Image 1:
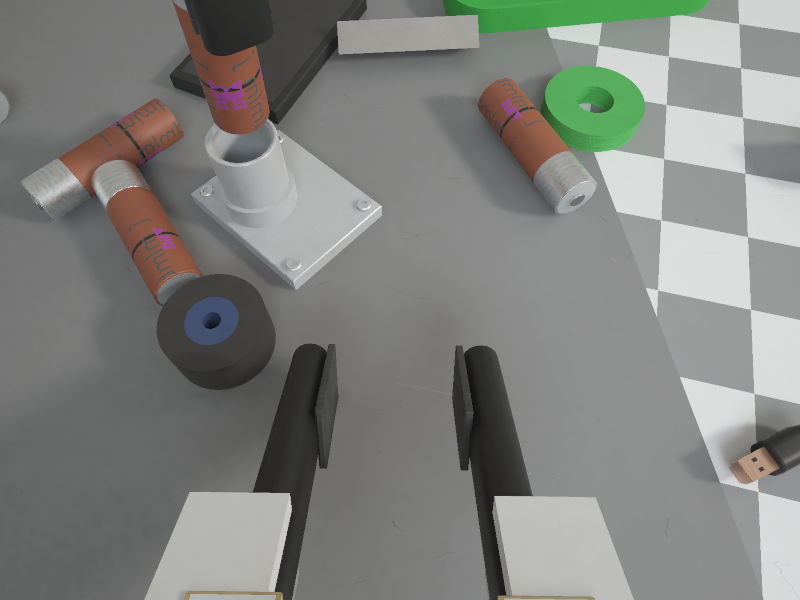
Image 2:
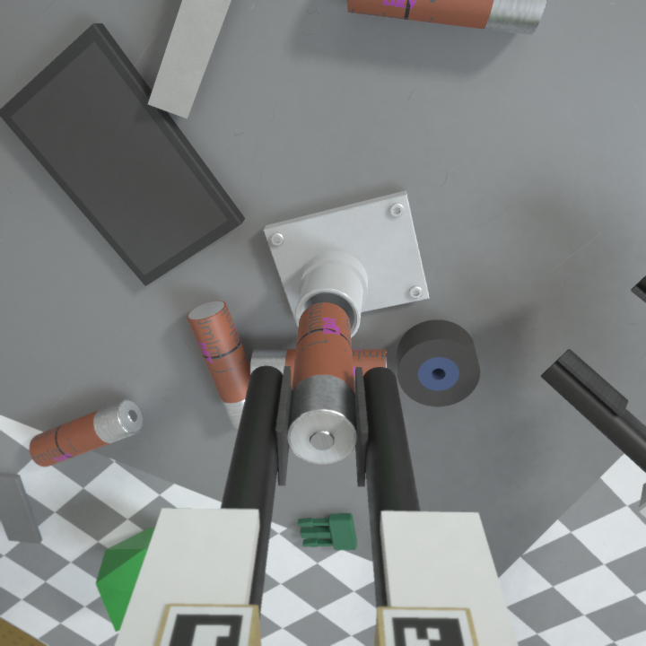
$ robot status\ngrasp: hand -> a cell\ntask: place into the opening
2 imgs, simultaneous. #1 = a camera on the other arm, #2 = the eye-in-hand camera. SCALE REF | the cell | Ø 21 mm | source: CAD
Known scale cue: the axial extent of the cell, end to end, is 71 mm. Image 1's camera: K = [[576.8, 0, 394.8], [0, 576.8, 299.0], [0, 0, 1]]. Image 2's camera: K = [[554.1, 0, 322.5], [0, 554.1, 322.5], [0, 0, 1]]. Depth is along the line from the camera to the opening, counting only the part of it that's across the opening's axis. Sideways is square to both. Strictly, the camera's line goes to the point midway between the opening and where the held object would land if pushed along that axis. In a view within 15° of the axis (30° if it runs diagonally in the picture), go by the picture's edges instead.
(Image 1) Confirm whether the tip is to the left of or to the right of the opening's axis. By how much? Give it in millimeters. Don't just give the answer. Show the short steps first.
Tip at (241, 113), opening at (240, 137)
Gap along the axis ≈ 11.2 mm
Pushed straight in, it lands at (248, 134)
Its miss has a component of 7.8 px right
Scale that way ≈ 2.6 px/mm
Offset = 7.8 / 2.6 = 3.0 mm
=> 3.0 mm right
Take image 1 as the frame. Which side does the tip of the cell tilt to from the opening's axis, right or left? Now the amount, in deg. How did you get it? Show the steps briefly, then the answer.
Tip at (241, 113)
20 mm back along its center line: (229, 71)
If it were straight, that would be at (227, 68)
The difference has a component of 1.5 px right
At about 2.96 px/mm, that's 1.5 / 2.96 = 0.5 mm
Its tail end leans asin(0.5 / 20) = 1° that way, so its tip points left
=> 1 degree left
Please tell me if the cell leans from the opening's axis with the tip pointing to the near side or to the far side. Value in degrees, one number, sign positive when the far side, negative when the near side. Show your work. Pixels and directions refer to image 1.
If it were straight, the cell would be seen about 48° from end-on
It's seen about 43° from end-on
Its tail end leans 48 - 43 = 5° to the near side, so its tip points to the far side
=> 5
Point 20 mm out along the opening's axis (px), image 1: (227, 97)
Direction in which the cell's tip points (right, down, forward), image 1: [-0.05, 0.41, 0.91]
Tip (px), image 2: (324, 324)
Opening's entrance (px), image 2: (327, 318)
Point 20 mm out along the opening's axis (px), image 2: (322, 342)
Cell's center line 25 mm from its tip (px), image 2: (323, 357)
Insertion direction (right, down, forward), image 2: [0.11, -0.48, 0.87]
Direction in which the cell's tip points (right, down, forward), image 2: [0.01, -0.48, 0.88]
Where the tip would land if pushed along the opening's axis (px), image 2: (327, 312)
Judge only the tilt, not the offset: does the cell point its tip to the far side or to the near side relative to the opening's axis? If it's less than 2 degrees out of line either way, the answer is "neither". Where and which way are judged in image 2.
neither
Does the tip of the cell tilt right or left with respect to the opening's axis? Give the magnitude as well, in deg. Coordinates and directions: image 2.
5 degrees left
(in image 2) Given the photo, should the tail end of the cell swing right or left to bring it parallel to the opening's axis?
Left
